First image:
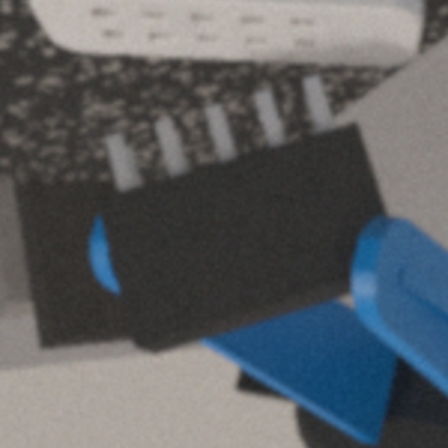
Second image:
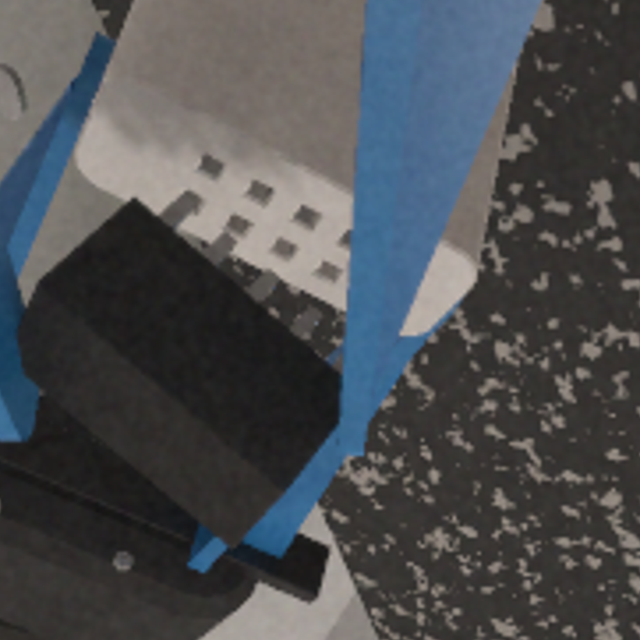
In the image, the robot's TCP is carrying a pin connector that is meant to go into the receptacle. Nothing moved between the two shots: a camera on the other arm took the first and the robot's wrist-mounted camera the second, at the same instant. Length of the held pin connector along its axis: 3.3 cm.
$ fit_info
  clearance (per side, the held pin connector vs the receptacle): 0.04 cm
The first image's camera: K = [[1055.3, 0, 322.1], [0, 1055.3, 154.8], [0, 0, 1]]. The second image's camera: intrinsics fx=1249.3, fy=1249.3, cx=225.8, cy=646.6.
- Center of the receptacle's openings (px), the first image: (206, 30)
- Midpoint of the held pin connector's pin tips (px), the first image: (216, 115)
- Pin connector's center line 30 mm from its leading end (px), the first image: (268, 294)
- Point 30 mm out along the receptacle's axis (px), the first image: (189, 207)
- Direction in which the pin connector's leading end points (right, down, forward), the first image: [-0.29, -0.93, 0.24]
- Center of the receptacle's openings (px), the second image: (294, 233)
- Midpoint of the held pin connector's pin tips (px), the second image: (259, 295)
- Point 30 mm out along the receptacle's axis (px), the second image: (250, 387)
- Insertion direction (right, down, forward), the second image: [0.23, -0.87, 0.43]
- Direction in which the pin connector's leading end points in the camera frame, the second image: [0.50, -0.67, 0.54]
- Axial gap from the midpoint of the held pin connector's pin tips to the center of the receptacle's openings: 1.45 cm
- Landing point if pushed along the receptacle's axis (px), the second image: (280, 223)
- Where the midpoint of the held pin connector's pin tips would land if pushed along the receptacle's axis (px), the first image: (223, 32)
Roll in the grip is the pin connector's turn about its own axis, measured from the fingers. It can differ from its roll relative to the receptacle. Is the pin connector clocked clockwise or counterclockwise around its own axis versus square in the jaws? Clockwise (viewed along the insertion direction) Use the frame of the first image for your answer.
Clockwise
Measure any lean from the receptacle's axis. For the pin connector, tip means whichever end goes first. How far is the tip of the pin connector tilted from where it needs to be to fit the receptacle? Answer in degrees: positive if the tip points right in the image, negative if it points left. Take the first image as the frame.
-20°
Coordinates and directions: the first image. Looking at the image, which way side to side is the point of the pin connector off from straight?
Left
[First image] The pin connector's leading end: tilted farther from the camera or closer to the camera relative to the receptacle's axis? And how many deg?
0°
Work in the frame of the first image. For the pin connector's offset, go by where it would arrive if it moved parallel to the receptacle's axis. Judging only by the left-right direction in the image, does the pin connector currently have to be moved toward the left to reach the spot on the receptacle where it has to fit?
Yes
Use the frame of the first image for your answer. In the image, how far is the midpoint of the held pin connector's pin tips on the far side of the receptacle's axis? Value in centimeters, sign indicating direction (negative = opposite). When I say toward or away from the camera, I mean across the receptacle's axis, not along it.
+0.02
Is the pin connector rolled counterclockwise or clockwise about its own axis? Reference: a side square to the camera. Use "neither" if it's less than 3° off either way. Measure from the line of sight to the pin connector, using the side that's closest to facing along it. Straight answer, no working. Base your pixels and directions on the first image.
neither
